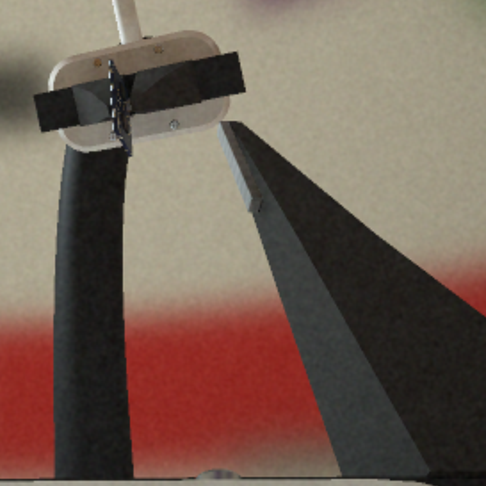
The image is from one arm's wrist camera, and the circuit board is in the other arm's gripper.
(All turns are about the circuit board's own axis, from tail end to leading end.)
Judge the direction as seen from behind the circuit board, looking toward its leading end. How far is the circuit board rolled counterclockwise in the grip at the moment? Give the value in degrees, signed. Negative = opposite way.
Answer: 4.3
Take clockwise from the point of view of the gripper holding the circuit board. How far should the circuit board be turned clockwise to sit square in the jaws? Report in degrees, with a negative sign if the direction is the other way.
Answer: 4.3
